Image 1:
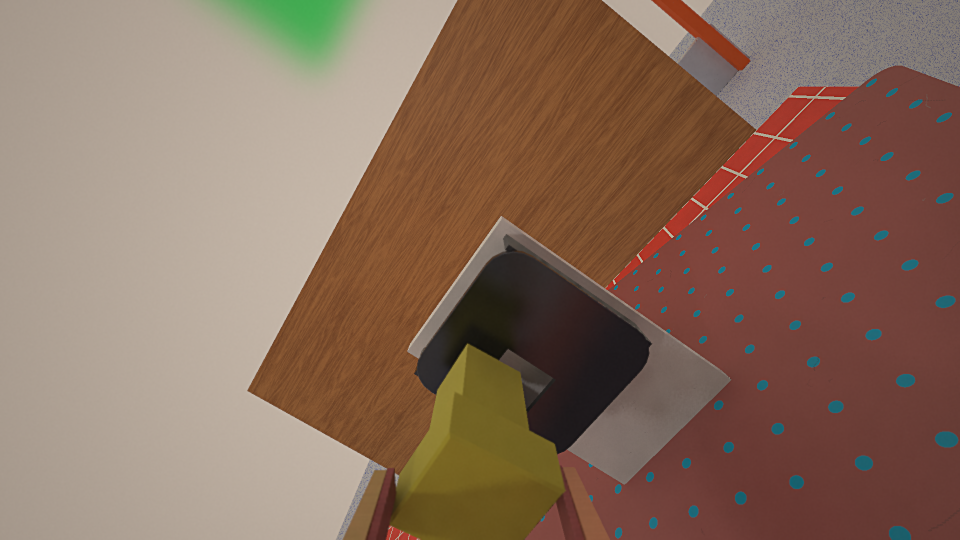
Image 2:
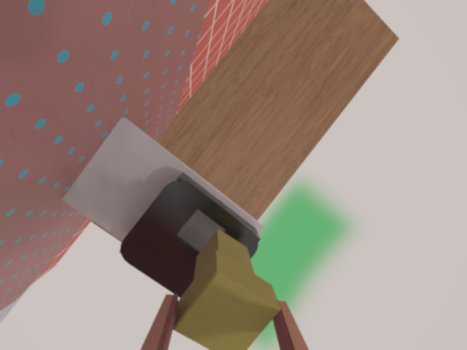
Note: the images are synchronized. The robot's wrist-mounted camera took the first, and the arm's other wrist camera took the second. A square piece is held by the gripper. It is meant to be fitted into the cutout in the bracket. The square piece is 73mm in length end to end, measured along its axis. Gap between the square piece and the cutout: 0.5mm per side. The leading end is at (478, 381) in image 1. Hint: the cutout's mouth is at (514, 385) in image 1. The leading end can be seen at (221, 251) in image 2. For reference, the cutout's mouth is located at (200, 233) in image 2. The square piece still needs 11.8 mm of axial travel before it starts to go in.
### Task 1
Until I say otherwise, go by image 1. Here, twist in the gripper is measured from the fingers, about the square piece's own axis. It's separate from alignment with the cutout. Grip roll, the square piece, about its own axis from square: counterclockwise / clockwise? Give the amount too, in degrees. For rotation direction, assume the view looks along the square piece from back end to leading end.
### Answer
Clockwise, 31.0°
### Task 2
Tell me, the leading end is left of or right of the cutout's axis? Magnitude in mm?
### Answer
Left, 17.4 mm
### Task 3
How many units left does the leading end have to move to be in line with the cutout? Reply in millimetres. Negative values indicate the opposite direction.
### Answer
-17.4
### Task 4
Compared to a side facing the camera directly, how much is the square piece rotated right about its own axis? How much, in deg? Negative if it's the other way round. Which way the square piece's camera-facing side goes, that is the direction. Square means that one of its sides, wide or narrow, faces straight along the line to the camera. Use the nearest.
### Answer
+28.8
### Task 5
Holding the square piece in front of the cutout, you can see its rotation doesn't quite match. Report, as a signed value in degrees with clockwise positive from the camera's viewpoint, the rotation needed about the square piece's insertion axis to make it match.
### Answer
+4.0 degrees
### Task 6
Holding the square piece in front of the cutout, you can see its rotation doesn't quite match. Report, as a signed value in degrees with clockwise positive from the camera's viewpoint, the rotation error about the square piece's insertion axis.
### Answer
-4.0 degrees
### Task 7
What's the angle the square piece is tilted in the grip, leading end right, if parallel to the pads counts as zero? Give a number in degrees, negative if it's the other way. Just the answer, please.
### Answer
+2.0
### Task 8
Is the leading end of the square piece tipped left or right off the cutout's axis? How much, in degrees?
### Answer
0.0°
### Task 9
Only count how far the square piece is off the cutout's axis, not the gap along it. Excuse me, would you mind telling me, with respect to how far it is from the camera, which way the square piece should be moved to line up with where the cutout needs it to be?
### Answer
Farther from the camera
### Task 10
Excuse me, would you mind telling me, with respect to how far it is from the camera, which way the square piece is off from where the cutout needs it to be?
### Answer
Too near the camera
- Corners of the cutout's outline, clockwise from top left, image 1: (507, 349), (555, 379), (520, 420), (473, 391)
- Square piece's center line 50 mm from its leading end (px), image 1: (475, 456)
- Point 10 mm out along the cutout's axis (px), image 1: (515, 397)
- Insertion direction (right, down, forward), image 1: [0.02, -0.30, 0.95]
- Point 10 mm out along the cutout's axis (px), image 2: (200, 238)
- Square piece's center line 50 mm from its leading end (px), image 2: (224, 291)
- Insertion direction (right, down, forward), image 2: [-0.05, -0.21, 0.98]
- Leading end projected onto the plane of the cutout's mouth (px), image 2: (221, 245)
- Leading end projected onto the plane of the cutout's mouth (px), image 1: (478, 368)
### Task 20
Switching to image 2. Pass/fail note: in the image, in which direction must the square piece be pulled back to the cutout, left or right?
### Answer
Left
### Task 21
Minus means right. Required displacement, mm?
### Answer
17.5 mm
